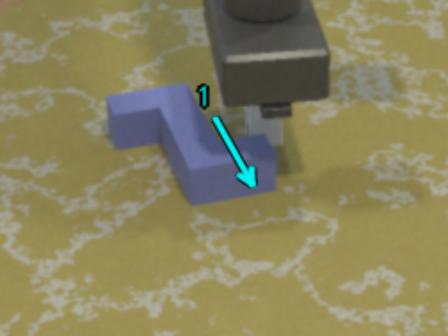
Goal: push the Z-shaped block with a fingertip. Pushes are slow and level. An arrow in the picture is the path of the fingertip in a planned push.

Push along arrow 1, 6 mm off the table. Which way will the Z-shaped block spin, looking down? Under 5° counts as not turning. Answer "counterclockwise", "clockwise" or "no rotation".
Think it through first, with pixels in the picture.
The push goes from (215, 119) to (252, 184).
In the picture, it goes mostly down.
The center of mass is at (189, 142). Projected to the push's height, it's at (189, 150).
The push's line passes right of the center of mass.
Pushing down, right of the center of mass, turns it clockwise.
Answer: clockwise
